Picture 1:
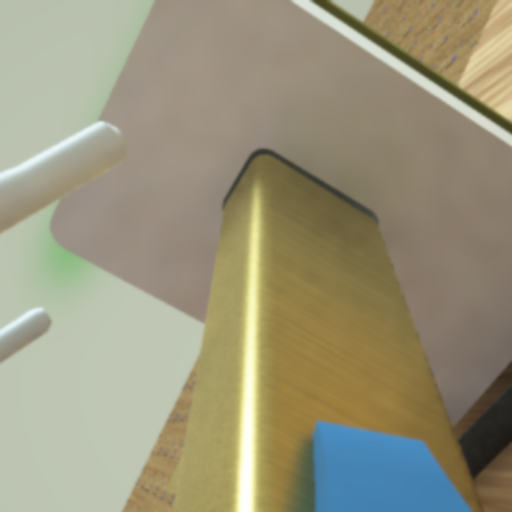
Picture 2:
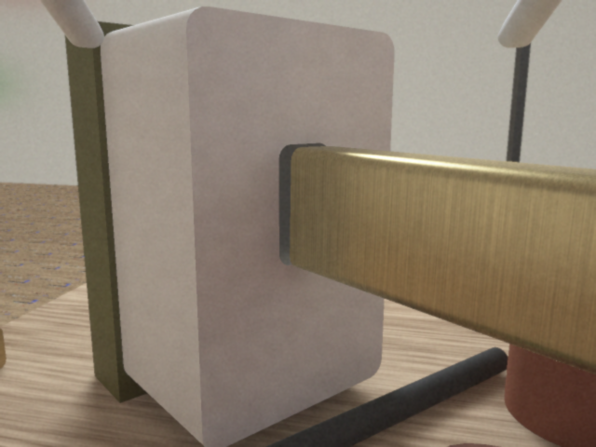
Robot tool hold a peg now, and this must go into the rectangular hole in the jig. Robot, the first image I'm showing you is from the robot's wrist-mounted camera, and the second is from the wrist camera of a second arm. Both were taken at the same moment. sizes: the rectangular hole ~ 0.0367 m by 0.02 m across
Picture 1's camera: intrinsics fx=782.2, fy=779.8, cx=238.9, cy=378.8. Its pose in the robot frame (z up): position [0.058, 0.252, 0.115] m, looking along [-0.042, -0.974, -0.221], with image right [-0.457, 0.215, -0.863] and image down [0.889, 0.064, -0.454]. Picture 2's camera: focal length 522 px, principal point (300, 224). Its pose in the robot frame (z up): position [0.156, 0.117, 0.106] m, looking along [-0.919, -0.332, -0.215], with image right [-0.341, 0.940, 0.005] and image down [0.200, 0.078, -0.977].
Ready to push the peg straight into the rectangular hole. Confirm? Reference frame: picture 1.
Yes. It's lined up and straight, so slide it straight in.
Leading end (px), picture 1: (301, 221)
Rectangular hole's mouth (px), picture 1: (300, 215)
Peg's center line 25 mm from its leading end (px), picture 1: (305, 259)
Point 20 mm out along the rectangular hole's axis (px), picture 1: (303, 243)
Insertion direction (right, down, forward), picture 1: [0.04, -0.49, 0.87]
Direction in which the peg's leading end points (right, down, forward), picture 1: [0.03, -0.50, 0.87]
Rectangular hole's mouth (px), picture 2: (304, 204)
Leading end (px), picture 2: (314, 206)
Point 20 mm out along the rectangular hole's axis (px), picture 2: (351, 214)
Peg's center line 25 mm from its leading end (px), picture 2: (378, 220)
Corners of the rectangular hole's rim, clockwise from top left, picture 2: (278, 145), (329, 142), (327, 256), (279, 267)
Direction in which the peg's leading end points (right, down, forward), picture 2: [-0.65, -0.17, 0.74]
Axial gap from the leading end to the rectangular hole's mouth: 4.5 mm
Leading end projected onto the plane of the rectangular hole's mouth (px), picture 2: (304, 204)
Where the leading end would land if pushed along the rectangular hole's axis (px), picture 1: (301, 215)
